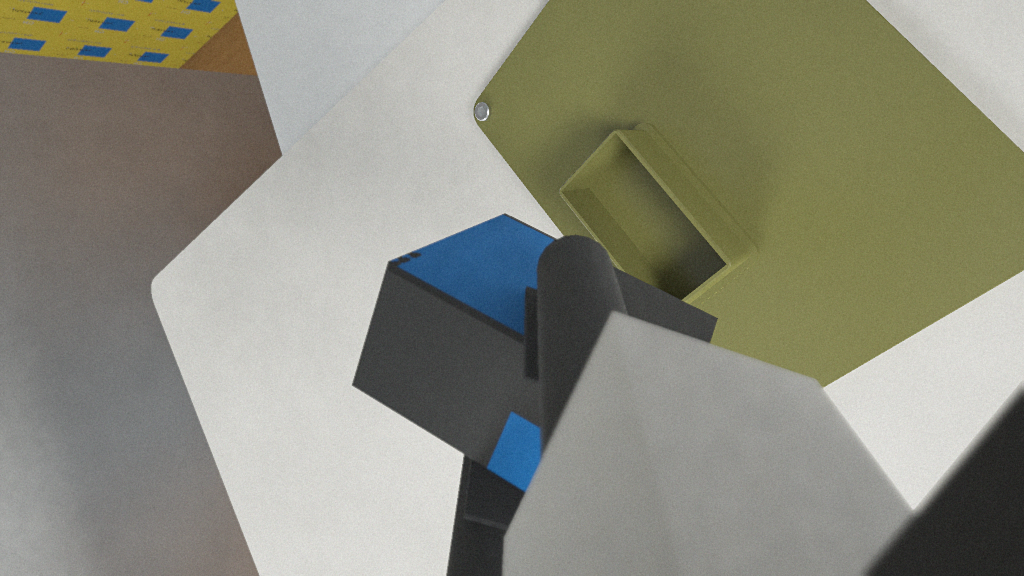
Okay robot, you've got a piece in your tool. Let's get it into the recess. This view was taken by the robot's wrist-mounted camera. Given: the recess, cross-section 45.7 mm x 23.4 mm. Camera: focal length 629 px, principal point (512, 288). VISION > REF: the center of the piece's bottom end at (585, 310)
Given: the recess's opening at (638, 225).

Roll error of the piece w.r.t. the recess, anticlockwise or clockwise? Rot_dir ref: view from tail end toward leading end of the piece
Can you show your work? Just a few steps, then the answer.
Across its leading end, its midline runs from (492, 262) to (686, 363)
Matched to the recess, that would run from (512, 230) to (660, 392)
So it's rolled about 22° anticlockwise
Final answer: anticlockwise

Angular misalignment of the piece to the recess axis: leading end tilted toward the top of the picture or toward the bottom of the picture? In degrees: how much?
up, 8°

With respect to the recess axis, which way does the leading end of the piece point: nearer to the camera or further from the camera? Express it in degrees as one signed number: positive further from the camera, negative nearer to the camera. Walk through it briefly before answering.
Leading end at (585, 310)
30 mm back along its center line: (529, 370)
If it were straight, that would be at (493, 352)
The difference has a component of 25.5 px nearer to the camera
At about 5.09 px/mm, that's 25.5 / 5.09 = 5.0 mm
Its tail end leans asin(5.0 / 30) = 10° that way, so its leading end points further from the camera
Final answer: +10

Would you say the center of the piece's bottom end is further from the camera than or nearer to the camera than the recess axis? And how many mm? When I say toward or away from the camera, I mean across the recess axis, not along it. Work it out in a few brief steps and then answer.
Leading end at (585, 310), recess at (638, 225)
Gap along the axis ≈ 55.0 mm
Pushed straight in, it lands at (685, 265)
Its miss has a component of 31.4 px nearer to the camera
Scale that way ≈ 3.55 px/mm
Offset = 31.4 / 3.55 = 8.8 mm
Final answer: nearer, 8.8 mm

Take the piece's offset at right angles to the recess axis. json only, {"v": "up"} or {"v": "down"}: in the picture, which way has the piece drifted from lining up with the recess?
{"v": "down"}

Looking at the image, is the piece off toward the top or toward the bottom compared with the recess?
It's off toward the bottom of the image.

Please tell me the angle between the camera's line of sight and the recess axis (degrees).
25°

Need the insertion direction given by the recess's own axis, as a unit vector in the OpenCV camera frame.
[0.57, -0.19, 0.80]

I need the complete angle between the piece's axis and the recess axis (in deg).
13°
